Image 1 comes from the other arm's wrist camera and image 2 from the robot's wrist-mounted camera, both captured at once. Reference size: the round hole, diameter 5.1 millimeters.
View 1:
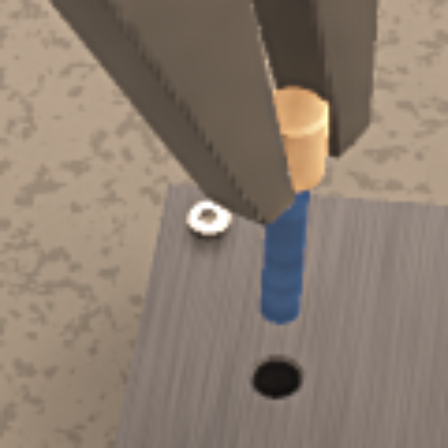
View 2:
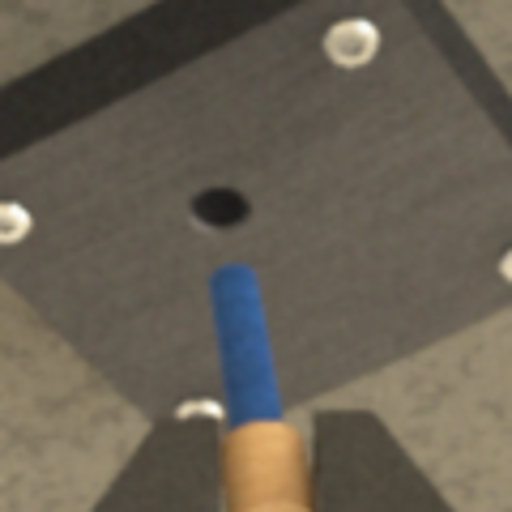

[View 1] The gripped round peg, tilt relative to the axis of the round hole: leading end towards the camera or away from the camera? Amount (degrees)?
4.6° towards
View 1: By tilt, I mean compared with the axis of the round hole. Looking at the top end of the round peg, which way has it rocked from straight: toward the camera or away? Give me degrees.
Away from the camera, 4.6°
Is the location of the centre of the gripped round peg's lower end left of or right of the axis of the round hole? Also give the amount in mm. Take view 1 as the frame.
1 mm right
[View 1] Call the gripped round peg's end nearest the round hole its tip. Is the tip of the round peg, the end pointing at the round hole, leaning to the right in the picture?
No
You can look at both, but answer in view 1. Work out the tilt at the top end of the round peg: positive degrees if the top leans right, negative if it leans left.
+4.3°
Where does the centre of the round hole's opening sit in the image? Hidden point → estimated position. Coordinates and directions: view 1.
(276, 376)
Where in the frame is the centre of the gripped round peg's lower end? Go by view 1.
(279, 309)
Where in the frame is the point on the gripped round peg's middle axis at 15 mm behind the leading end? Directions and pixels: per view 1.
(287, 205)
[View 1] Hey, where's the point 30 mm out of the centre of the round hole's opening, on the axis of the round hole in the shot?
(269, 189)
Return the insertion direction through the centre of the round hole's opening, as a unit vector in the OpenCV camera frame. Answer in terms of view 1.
[0.05, 0.60, 0.80]
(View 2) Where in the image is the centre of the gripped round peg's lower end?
(232, 281)
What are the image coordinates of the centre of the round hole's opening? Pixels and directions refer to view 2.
(219, 210)
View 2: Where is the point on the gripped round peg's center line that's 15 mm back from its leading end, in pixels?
(253, 403)
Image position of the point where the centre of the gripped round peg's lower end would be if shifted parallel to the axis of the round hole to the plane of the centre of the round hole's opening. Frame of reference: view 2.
(232, 208)
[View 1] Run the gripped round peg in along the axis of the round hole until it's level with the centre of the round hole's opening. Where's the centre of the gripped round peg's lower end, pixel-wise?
(282, 368)
